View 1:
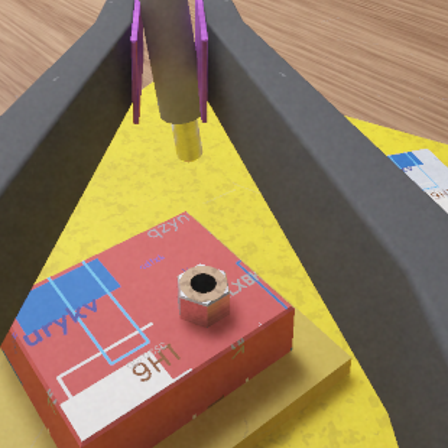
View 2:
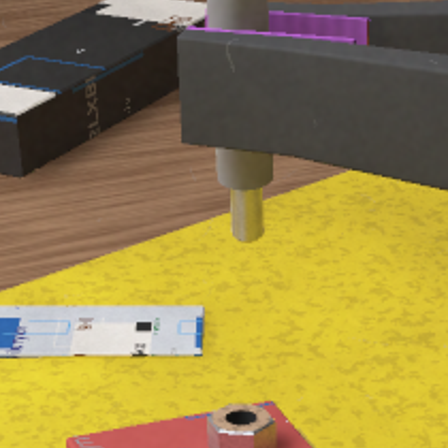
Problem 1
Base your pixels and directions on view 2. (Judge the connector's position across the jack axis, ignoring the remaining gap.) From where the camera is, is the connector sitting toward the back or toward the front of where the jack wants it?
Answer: front

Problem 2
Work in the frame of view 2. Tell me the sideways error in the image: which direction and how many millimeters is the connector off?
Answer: Right, 2.0 mm

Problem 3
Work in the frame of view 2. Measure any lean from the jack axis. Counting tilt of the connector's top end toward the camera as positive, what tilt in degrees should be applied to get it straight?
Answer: -8.2°
